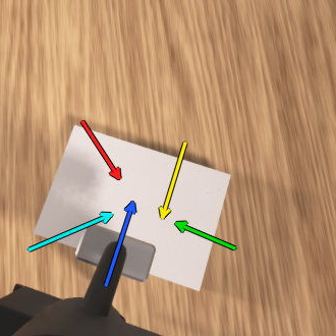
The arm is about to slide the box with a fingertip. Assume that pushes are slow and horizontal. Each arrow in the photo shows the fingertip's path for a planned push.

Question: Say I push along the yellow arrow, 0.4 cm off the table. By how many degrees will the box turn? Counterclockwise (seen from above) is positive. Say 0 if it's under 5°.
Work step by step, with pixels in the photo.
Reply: The push goes from (185, 143) to (162, 216).
In the photo, it goes mostly down.
The center of mass is at (133, 205).
The push's line passes right of the center of mass.
Pushing down, right of the center of mass, turns it clockwise.
Answer: -23
